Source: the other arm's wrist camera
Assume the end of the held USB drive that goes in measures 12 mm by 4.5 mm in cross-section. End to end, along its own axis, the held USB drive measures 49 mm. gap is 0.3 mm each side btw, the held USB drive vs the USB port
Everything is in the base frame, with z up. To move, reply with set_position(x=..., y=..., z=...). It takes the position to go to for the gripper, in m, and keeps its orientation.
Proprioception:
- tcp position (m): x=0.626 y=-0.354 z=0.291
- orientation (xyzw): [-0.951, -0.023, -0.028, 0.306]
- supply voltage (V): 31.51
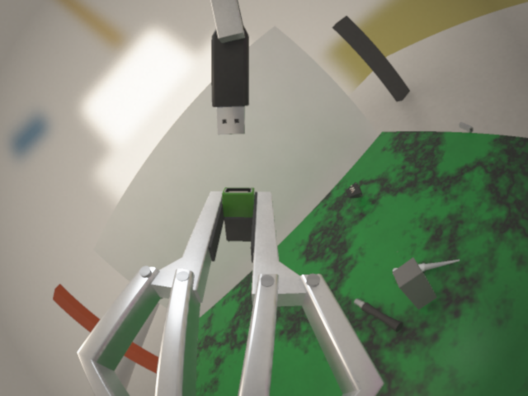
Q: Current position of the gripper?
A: x=0.626 y=-0.354 z=0.291

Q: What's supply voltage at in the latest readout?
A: 31.51 V

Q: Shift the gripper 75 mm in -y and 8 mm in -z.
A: set_position(x=0.626, y=-0.429, z=0.283)
